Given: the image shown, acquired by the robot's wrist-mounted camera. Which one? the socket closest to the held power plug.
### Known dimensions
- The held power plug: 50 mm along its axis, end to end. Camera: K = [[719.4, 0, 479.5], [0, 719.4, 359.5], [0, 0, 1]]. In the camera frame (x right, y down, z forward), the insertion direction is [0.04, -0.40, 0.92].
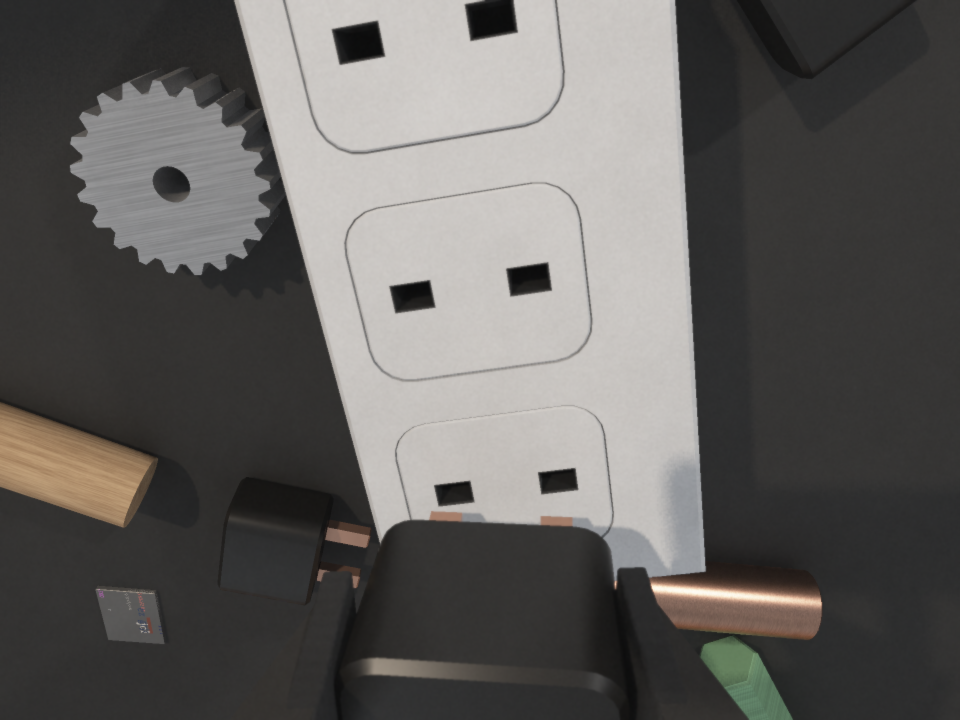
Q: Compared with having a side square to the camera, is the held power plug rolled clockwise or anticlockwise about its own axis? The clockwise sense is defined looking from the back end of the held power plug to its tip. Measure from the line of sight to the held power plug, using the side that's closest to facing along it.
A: Anticlockwise

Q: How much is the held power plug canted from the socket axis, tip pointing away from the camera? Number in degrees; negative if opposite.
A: -1

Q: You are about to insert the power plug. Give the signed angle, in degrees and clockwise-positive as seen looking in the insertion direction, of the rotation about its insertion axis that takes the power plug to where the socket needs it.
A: -9°

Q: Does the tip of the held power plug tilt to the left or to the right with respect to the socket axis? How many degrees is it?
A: 3° right

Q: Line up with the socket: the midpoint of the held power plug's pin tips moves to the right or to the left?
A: Right

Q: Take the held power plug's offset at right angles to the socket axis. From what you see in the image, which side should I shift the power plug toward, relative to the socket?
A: The right

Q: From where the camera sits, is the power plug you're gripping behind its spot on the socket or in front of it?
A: Behind
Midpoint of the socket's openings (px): (505, 487)
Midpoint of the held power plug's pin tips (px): (501, 520)
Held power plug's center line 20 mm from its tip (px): (494, 589)
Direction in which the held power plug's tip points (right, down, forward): [0.09, -0.41, 0.91]
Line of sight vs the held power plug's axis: 37°

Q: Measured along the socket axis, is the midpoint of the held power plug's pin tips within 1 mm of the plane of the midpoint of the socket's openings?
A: No
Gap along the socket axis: 7.2 mm
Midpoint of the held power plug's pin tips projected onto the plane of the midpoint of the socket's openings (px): (501, 500)
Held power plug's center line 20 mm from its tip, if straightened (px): (500, 589)
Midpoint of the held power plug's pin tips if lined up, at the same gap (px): (505, 507)
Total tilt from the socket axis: 3°
